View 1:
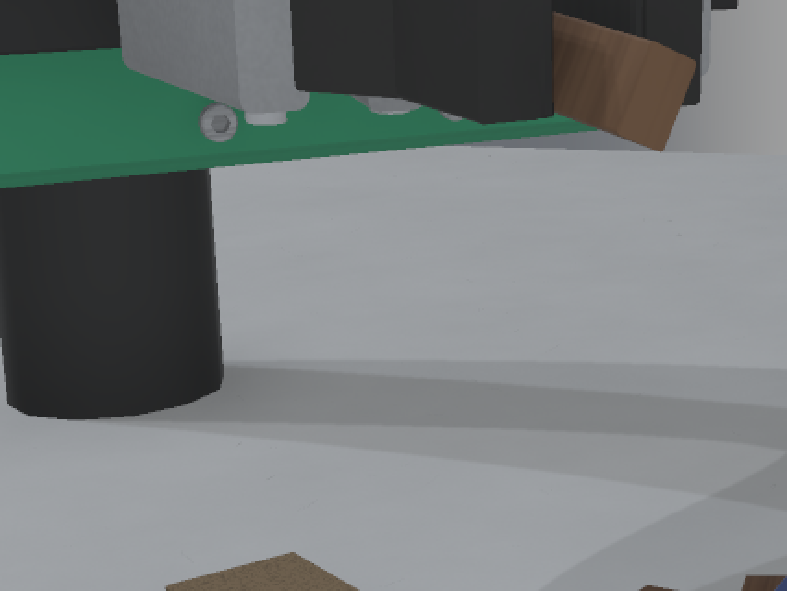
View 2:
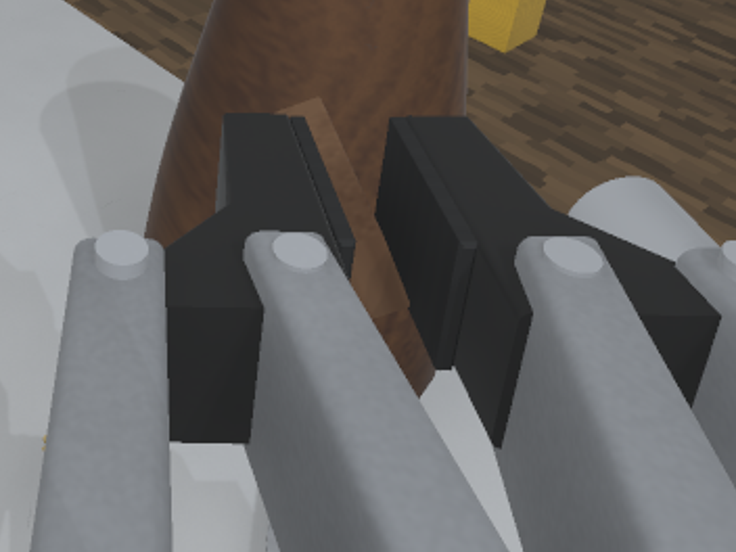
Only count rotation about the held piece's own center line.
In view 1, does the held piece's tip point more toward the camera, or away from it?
toward
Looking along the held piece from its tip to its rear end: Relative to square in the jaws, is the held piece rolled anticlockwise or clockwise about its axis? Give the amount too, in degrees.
clockwise, 24°
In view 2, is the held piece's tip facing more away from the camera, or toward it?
away
